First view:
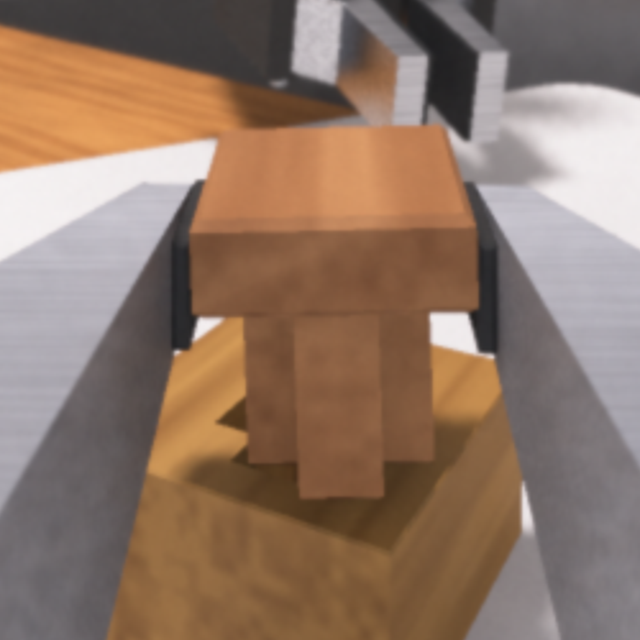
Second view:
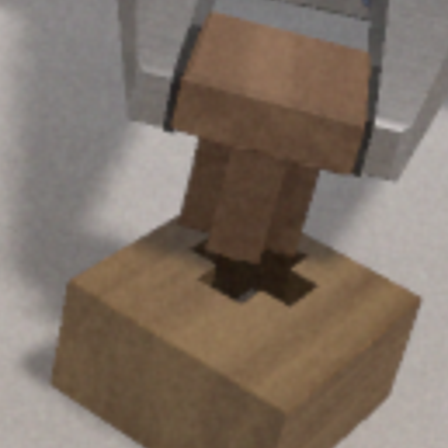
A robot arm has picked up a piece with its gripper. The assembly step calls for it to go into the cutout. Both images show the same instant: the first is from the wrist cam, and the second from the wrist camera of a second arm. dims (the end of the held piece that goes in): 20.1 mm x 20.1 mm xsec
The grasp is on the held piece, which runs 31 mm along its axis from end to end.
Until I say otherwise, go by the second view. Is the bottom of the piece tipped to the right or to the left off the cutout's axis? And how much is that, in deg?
Left, 2 degrees

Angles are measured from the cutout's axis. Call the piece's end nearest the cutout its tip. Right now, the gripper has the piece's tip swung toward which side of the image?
Left

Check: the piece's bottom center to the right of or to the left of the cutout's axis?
Left

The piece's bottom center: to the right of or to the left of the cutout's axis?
Left

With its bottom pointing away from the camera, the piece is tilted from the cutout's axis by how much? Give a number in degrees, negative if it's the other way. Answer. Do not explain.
-3

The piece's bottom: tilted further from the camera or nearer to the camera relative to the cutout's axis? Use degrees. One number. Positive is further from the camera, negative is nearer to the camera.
-3

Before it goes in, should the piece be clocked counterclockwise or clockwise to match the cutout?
clockwise

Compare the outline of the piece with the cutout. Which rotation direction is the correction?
Clockwise

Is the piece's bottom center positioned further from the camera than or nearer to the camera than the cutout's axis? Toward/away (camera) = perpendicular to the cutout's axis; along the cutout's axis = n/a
Further

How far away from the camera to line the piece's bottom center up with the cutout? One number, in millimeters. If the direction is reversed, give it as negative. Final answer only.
-6.7
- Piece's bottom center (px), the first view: (341, 442)
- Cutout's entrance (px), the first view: (307, 426)
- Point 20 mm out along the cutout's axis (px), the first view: (307, 256)
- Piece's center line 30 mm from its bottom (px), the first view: (332, 178)
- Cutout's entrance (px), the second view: (253, 267)
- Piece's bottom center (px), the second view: (238, 229)
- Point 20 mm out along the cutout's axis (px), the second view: (279, 163)
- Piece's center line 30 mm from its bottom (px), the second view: (281, 68)
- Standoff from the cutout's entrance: 2.1 mm
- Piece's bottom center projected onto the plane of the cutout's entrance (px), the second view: (236, 240)
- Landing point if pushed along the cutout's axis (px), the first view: (341, 460)
